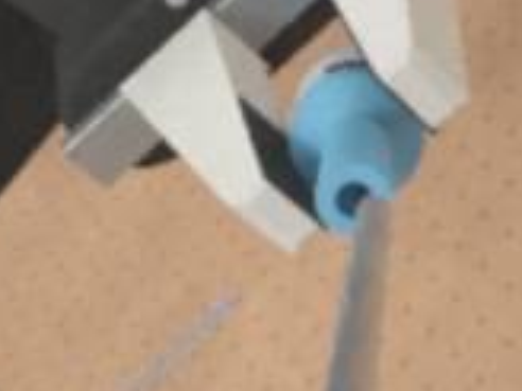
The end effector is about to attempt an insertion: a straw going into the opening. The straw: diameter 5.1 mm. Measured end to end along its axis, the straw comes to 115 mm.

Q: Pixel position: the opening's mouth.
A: (354, 200)
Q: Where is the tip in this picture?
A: (374, 212)
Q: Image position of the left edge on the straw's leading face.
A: (357, 211)
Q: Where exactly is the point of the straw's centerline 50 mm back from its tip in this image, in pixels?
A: (354, 360)
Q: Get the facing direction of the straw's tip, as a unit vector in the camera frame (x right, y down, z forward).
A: [0.09, -0.20, 0.98]
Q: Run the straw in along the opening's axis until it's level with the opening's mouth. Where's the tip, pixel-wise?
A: (374, 183)
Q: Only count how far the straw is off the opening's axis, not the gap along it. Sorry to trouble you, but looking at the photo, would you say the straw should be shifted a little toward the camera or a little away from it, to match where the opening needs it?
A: away
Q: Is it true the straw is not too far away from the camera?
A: Yes
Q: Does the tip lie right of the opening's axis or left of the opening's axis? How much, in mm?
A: Right, 3.2 mm
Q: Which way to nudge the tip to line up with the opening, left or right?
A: Left
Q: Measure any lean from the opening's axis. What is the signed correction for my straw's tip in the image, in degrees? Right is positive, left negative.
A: -3°
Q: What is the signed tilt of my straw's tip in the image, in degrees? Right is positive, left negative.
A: 3°
